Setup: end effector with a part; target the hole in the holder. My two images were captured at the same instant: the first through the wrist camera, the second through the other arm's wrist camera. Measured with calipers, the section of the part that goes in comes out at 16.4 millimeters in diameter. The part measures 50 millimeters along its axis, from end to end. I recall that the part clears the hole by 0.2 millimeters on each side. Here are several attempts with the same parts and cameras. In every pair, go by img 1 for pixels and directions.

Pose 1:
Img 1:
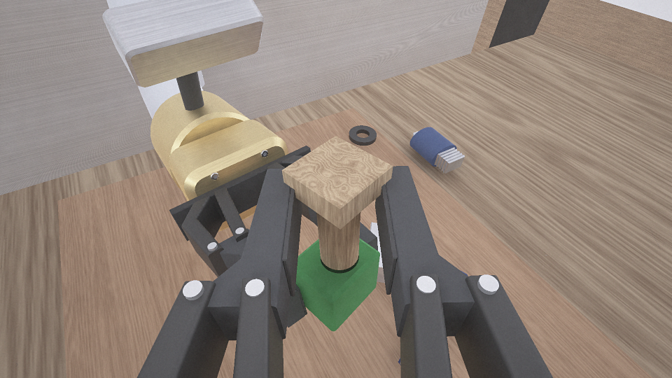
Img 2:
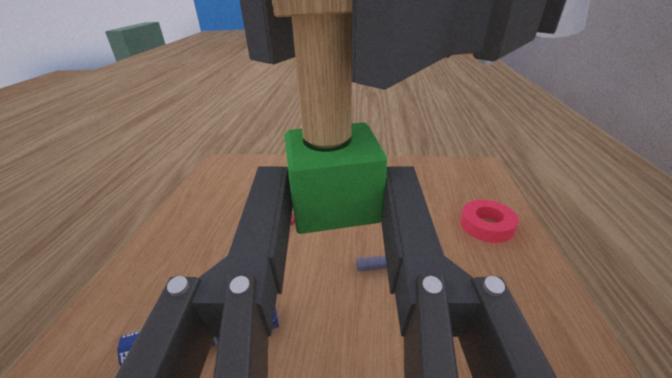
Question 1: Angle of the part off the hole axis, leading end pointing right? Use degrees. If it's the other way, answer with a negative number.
0.0
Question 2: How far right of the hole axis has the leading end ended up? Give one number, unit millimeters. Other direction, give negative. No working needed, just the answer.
0.0
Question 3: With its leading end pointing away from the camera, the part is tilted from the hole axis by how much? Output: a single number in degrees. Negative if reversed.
0.0
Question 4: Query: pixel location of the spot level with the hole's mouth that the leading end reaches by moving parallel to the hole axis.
x=339, y=256
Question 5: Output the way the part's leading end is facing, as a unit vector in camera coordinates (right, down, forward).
[0.02, 0.72, 0.70]

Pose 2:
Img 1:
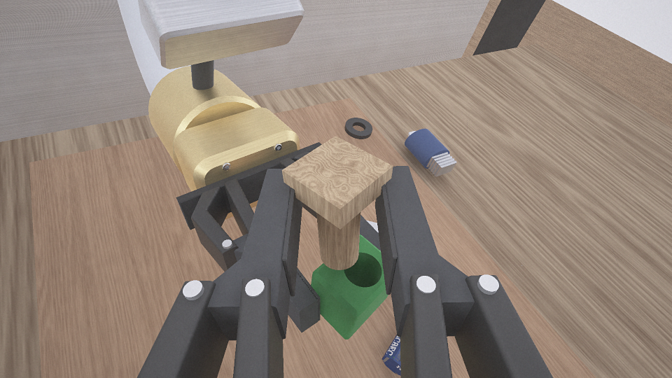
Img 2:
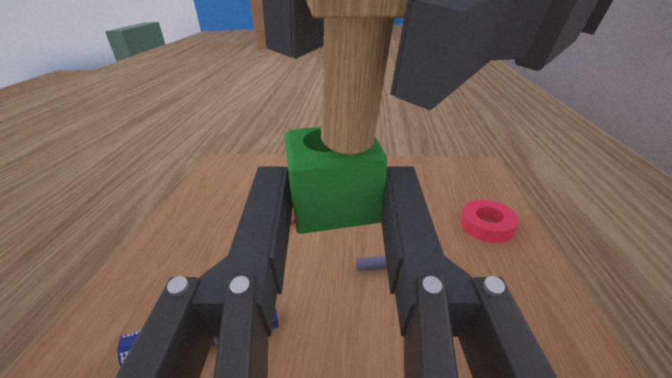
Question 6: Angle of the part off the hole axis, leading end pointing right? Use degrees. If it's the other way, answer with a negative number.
+8.6
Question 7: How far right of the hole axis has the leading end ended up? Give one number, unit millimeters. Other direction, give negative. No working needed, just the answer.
-11.2
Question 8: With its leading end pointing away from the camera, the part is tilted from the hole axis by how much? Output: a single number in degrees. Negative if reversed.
-1.0
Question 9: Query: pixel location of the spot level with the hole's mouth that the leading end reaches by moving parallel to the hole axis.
x=338, y=260
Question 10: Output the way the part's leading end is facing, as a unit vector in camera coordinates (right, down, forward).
[0.02, 0.72, 0.70]

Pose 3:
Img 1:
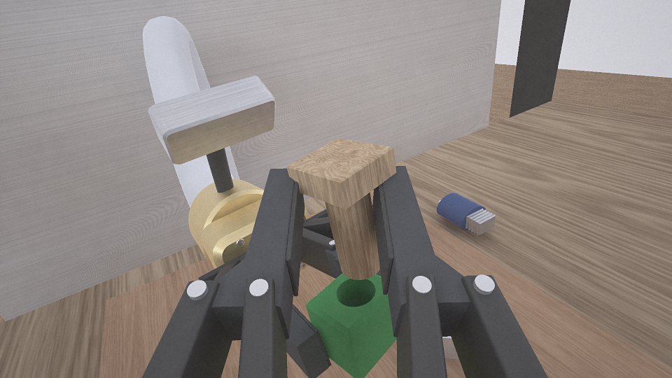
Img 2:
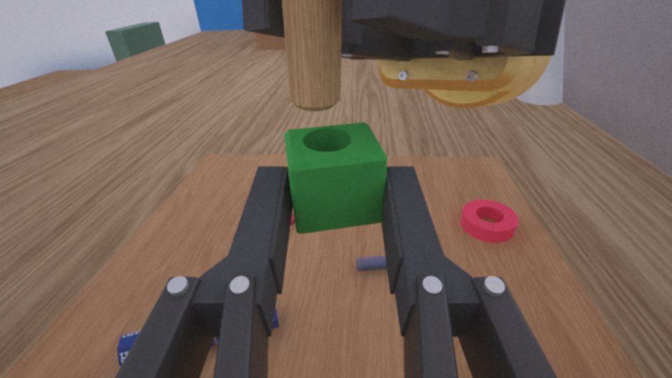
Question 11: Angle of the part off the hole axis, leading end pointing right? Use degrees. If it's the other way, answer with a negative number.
+0.7
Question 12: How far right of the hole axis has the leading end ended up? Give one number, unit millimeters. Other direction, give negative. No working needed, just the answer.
+4.3
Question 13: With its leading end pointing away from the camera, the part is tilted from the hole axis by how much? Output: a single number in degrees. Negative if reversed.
+2.1
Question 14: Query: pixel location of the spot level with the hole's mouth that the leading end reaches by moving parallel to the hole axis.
x=365, y=290
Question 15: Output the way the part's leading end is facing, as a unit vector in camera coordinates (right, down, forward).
[0.19, 0.86, 0.48]
